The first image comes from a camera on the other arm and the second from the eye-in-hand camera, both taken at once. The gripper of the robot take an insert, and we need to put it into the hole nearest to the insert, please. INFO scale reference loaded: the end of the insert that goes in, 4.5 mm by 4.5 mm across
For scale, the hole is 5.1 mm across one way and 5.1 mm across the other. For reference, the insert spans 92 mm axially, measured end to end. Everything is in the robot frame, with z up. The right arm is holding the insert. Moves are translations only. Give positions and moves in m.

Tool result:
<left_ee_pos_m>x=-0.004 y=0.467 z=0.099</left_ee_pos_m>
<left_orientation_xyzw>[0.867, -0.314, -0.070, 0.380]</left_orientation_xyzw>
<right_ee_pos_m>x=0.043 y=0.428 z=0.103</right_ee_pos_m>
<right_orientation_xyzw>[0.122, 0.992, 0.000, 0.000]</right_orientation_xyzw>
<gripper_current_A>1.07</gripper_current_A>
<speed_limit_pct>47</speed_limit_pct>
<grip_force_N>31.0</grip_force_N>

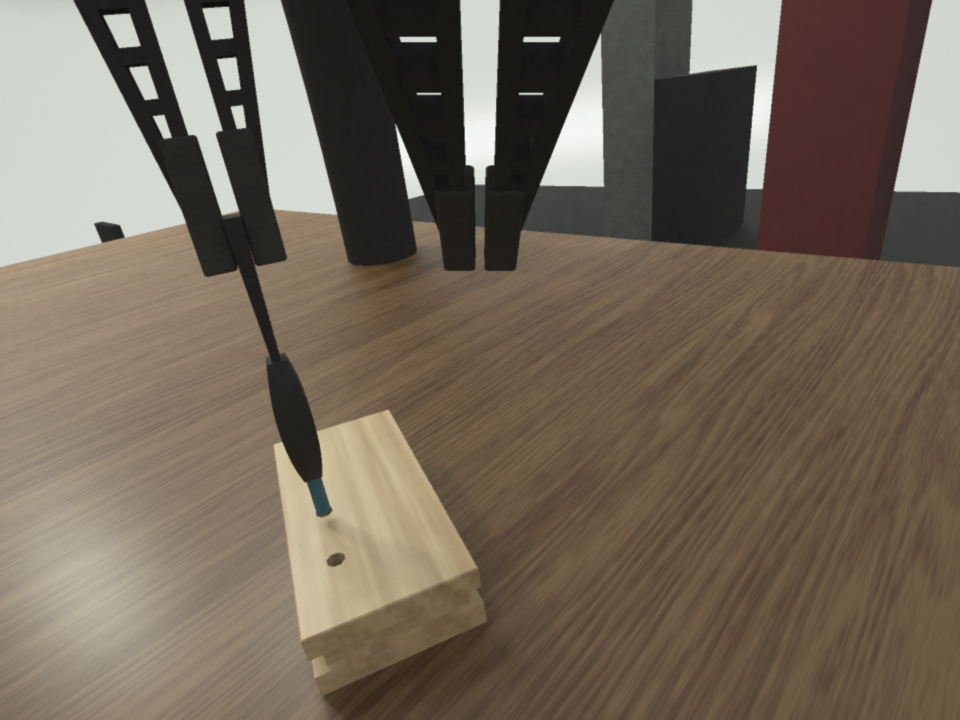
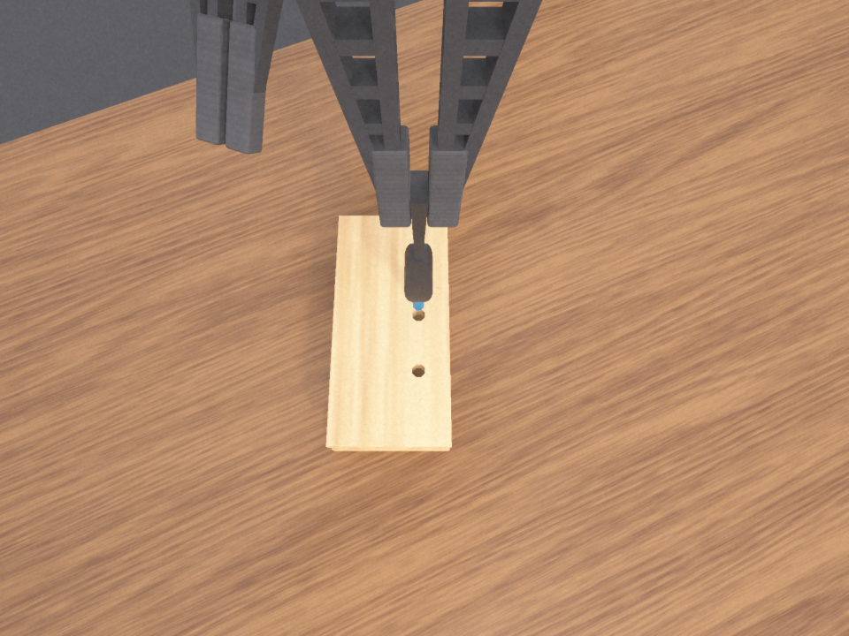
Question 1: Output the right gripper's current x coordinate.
0.043

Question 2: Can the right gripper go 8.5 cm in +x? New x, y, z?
x=0.128 y=0.428 z=0.103
